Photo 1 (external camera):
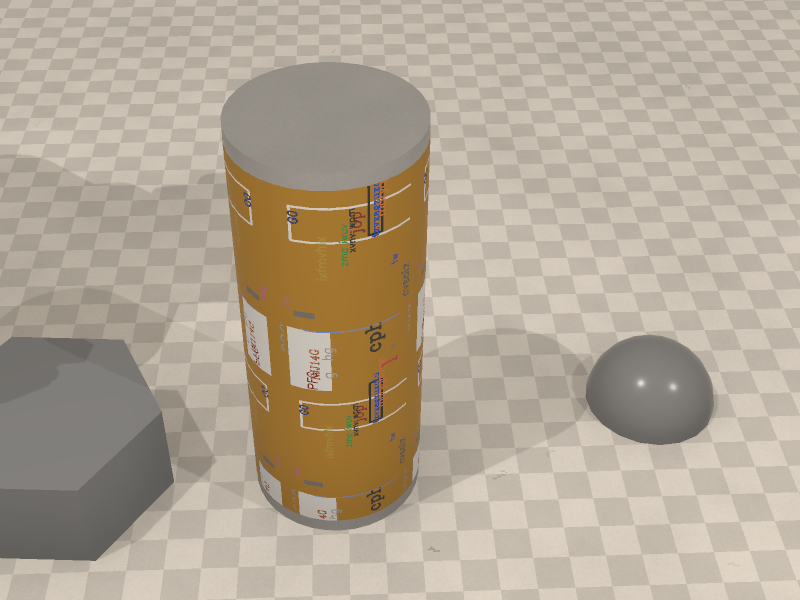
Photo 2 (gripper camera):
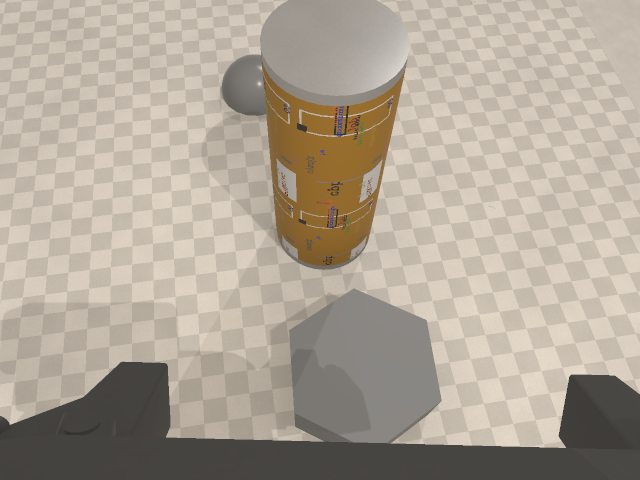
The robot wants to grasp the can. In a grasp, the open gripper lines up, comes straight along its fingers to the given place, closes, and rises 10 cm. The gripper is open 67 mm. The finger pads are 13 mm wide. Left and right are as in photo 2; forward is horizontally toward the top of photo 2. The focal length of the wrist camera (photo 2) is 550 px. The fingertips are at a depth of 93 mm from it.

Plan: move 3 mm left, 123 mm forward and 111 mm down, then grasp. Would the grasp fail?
No

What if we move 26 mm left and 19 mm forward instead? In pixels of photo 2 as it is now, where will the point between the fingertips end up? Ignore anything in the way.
[225, 295]
